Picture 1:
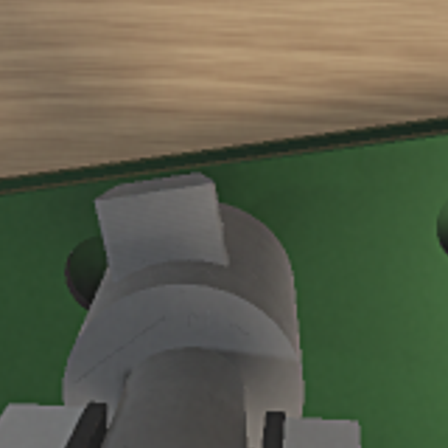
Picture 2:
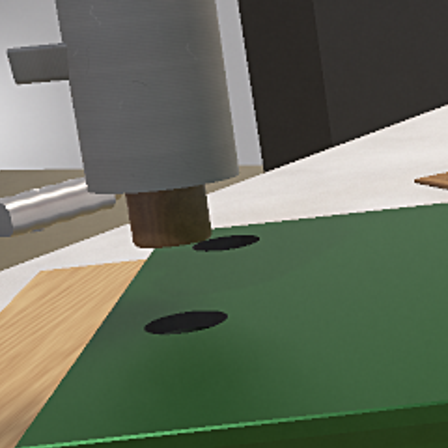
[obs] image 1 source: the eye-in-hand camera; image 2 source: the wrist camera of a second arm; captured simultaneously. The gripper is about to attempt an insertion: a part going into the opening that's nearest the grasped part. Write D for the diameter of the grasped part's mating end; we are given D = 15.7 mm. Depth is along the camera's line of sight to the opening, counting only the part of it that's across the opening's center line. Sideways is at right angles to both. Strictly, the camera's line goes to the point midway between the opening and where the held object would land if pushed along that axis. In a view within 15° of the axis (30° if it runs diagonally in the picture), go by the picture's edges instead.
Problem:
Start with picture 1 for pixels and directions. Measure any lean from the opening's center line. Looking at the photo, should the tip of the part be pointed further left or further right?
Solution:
It should be pointed further right.
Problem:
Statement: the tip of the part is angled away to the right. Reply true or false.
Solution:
false
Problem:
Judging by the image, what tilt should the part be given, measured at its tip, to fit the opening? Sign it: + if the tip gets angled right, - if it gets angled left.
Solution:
3°
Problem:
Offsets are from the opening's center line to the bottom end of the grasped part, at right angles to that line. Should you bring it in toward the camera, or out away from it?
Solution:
Out away from it
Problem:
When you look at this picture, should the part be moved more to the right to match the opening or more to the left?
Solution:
left
